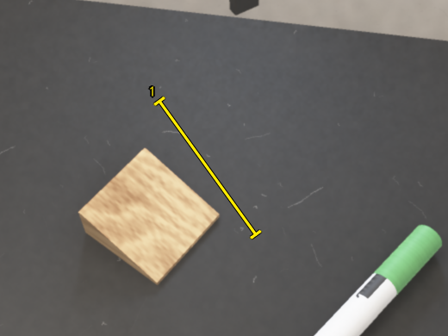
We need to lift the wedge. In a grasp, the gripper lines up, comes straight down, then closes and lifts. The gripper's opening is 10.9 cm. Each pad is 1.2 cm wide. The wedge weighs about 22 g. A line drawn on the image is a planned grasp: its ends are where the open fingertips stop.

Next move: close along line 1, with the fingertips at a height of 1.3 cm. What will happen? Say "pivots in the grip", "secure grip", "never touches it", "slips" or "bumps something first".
never touches it
